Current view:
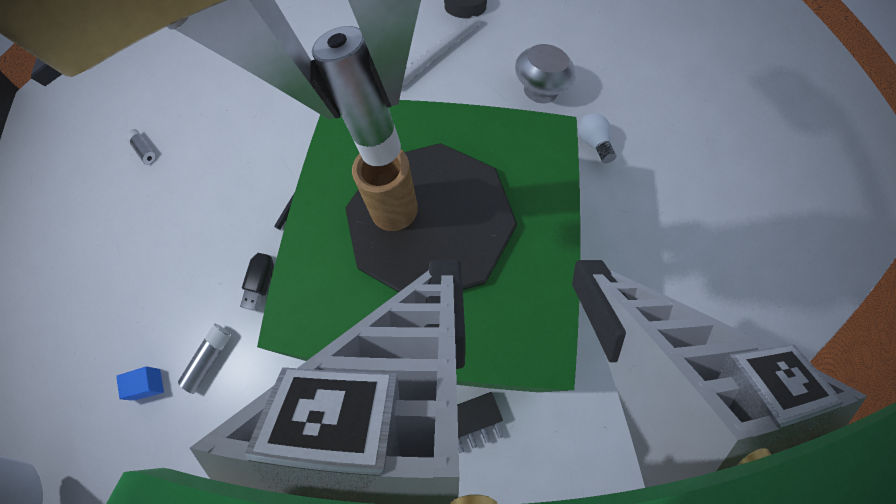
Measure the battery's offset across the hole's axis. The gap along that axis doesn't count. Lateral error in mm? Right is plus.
2.1 mm
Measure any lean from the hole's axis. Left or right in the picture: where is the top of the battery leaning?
Left
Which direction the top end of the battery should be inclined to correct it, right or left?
It should be inclined to the right.
